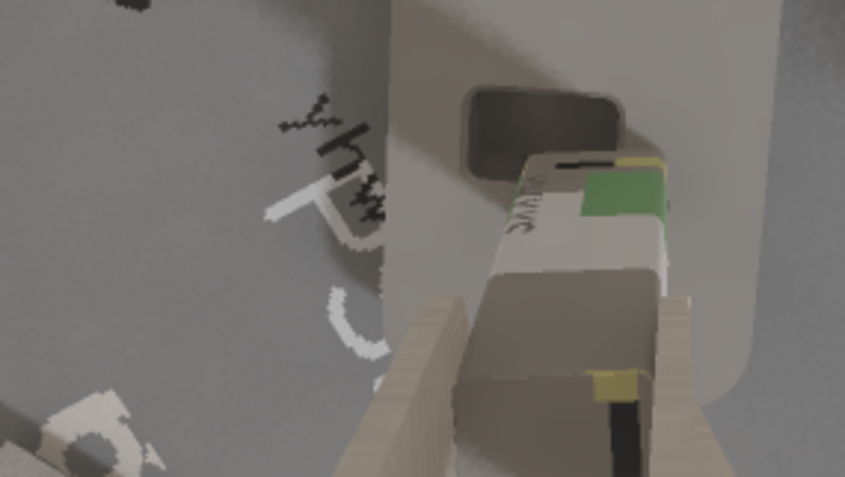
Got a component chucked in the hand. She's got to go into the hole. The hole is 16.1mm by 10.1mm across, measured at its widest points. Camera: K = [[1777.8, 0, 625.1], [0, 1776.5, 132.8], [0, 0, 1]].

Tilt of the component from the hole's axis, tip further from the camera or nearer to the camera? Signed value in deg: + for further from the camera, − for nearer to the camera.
0

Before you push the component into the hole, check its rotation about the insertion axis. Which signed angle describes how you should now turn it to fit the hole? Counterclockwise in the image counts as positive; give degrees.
-7°

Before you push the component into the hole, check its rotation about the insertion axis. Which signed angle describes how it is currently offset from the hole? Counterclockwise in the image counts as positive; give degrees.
+7°

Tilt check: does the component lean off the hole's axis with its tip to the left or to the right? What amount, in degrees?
0°

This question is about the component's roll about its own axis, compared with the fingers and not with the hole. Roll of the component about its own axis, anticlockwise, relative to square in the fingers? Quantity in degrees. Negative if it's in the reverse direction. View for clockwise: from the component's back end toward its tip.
2

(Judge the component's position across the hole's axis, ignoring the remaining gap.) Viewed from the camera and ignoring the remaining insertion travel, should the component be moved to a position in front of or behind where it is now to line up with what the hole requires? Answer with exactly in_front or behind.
in_front

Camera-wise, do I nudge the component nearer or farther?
nearer
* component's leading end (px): [597, 192]
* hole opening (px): [542, 141]
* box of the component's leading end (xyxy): [524, 148, 670, 235]
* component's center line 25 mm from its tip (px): [584, 270]
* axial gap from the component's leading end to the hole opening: 0.5 mm
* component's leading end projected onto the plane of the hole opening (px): [597, 190]
